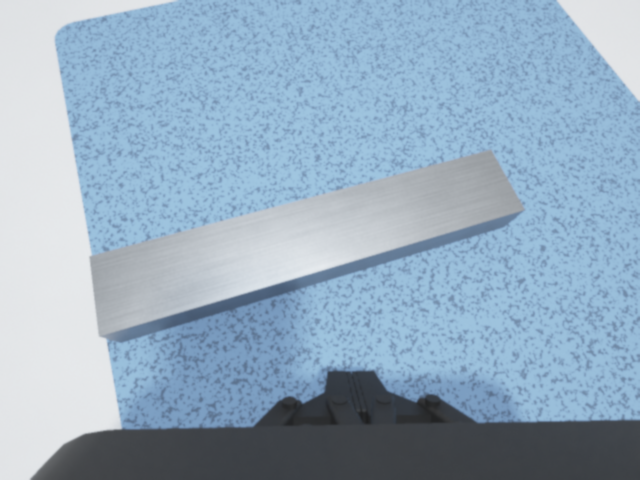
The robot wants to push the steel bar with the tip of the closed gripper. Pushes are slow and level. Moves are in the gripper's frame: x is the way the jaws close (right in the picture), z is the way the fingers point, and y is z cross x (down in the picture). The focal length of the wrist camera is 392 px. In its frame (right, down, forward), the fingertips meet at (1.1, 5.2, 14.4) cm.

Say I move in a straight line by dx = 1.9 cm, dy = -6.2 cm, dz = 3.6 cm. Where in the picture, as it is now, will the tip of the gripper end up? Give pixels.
(386, 206)

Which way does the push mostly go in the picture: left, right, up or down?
up

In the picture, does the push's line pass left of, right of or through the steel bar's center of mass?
Right of it

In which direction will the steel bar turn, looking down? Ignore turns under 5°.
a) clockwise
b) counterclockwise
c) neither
b

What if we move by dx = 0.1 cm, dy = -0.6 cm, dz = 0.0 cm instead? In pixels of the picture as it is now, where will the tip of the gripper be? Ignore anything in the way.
(354, 367)
